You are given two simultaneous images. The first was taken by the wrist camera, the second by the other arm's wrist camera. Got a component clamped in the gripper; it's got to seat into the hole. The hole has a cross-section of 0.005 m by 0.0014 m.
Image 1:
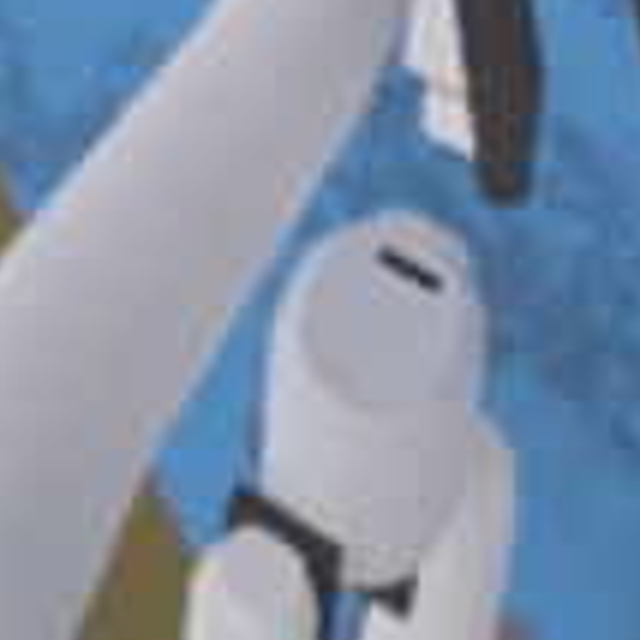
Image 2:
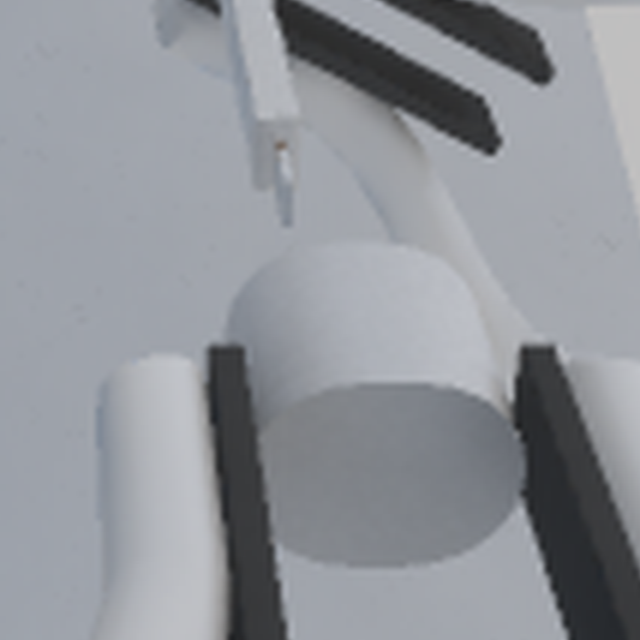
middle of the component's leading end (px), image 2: (288, 204)
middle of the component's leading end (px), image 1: (454, 141)
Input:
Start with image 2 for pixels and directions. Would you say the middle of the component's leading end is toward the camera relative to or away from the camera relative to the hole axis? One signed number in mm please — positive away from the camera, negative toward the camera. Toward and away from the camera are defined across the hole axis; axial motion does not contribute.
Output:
3.5
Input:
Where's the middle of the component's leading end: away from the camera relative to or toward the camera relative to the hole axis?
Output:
away
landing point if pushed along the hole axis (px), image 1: (433, 320)
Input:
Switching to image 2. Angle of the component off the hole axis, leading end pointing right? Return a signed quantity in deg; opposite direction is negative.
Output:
0
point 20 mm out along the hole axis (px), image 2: (255, 160)
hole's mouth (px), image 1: (409, 269)
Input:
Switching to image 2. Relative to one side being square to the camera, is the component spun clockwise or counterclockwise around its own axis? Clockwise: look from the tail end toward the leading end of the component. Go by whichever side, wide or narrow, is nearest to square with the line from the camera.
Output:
counterclockwise
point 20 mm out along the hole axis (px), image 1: (430, 77)
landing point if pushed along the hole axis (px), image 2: (319, 355)
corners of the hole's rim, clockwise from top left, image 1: (382, 245), (443, 279), (436, 294), (375, 260)
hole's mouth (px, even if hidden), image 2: (285, 320)
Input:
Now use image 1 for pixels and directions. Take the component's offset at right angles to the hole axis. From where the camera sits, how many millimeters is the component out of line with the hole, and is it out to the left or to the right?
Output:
2.2 mm, to the right
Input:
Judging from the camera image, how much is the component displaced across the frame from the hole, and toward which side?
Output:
2.2 mm toward the right
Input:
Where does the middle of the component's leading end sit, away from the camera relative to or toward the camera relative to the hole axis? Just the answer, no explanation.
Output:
toward
